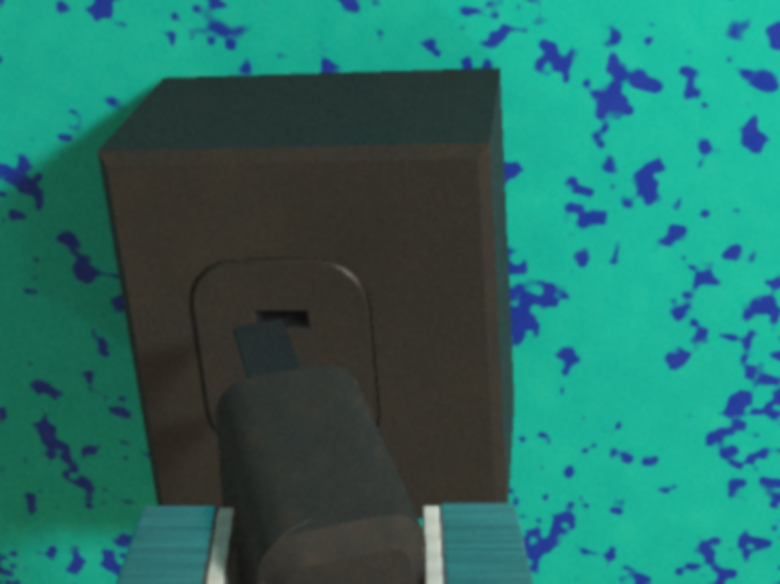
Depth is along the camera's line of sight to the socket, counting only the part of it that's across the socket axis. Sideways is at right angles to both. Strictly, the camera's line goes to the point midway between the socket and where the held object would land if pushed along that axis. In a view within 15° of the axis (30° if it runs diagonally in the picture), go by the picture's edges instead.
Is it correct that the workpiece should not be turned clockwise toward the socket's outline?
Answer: Yes
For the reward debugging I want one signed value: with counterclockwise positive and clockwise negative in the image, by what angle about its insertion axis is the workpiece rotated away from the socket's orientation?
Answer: -4°
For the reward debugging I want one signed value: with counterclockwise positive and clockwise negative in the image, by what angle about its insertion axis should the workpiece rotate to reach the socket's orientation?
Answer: 4°
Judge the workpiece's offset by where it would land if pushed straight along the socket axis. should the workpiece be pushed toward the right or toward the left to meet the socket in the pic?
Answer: toward the right
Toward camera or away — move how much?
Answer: 6 mm away from the camera.
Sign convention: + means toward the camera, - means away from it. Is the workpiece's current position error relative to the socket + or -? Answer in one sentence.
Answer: The error is +.
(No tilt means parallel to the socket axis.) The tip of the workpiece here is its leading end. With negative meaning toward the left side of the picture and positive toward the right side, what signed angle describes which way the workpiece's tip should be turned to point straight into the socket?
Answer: +22°
